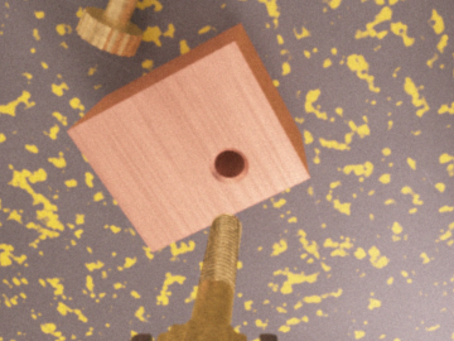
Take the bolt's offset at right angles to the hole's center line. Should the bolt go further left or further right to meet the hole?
left
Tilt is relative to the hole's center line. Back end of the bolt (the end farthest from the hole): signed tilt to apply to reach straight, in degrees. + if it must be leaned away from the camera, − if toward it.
-2°
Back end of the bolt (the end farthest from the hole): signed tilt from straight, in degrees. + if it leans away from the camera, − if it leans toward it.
2°
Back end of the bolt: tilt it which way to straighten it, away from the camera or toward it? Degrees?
Toward the camera, 2°
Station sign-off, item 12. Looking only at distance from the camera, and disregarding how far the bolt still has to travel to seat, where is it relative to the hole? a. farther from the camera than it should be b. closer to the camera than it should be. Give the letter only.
a
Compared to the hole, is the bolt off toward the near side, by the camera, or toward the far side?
Toward the far side, 10.0 mm.
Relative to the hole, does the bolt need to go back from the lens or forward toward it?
Forward toward the lens, 10.0 mm.
